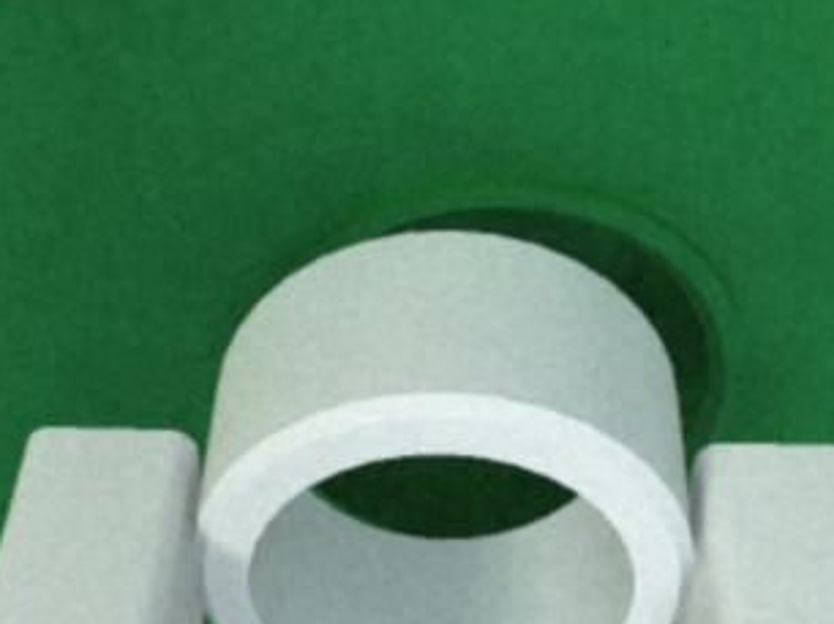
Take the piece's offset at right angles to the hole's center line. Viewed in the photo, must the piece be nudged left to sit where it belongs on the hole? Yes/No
No

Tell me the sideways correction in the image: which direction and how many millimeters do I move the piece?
Right, 4 mm

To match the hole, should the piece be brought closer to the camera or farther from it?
Farther

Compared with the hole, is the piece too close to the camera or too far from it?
Too close

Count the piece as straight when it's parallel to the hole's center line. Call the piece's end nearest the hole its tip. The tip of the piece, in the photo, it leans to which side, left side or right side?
right
